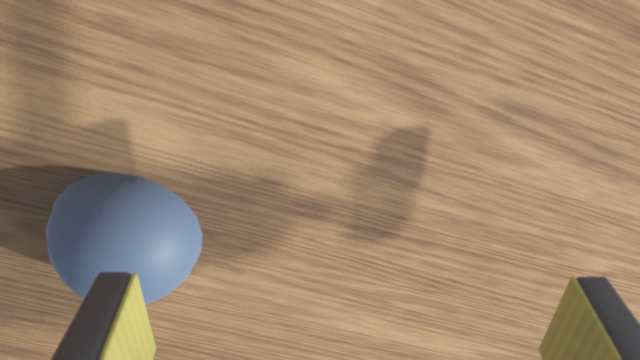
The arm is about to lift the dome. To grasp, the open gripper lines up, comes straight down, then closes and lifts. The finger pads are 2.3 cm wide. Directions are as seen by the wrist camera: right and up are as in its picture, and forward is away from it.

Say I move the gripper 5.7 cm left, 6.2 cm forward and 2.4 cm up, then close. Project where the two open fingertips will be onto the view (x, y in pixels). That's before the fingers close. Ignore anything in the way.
(35, 188) and (292, 191)

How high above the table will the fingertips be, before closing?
1.2 cm

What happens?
A finger catches its edge, and pushes it aside.
